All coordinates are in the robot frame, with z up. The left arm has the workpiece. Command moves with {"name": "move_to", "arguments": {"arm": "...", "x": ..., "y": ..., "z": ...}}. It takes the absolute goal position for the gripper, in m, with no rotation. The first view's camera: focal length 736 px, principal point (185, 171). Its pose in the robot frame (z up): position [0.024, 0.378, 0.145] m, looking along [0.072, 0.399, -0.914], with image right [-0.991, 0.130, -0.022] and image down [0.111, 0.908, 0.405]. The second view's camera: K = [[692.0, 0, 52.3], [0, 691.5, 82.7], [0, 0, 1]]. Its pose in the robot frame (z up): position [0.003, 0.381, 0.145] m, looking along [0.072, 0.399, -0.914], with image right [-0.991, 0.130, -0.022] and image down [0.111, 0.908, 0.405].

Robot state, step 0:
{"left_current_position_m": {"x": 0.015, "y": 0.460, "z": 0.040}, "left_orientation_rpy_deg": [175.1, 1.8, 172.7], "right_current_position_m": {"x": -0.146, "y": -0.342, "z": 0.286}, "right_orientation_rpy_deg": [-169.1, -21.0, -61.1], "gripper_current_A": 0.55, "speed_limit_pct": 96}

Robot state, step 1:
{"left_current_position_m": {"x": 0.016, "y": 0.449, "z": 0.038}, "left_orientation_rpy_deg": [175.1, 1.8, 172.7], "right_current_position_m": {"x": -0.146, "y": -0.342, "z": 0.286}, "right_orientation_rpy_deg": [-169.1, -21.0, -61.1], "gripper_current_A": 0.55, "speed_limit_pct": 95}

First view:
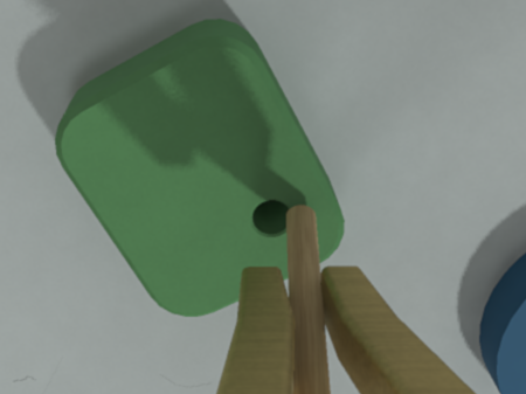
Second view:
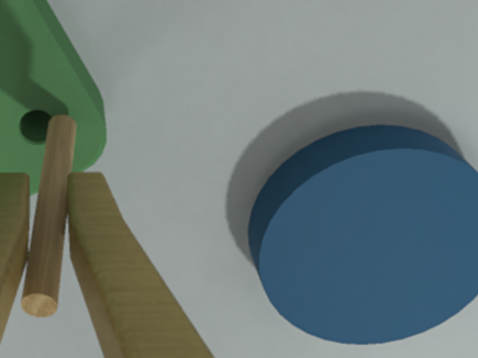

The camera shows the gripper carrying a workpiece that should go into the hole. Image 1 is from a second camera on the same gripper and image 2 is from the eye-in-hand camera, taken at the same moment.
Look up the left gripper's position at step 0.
{"x": 0.015, "y": 0.460, "z": 0.040}

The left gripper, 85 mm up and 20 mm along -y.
{"name": "move_to", "arguments": {"arm": "left", "x": 0.016, "y": 0.429, "z": 0.123}}
